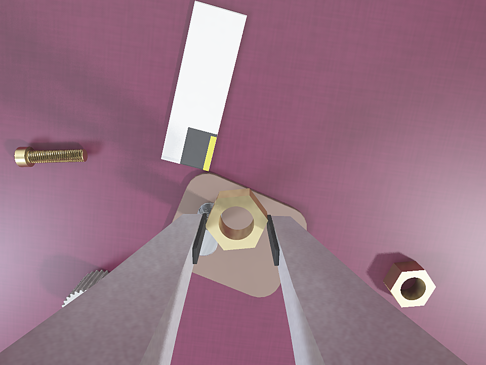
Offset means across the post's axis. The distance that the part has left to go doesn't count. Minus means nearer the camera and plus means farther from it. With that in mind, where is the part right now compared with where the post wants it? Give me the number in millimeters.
-14 mm

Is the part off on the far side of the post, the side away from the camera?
No

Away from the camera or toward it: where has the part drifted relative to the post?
Toward it

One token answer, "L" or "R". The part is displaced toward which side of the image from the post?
R

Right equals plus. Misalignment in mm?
11 mm
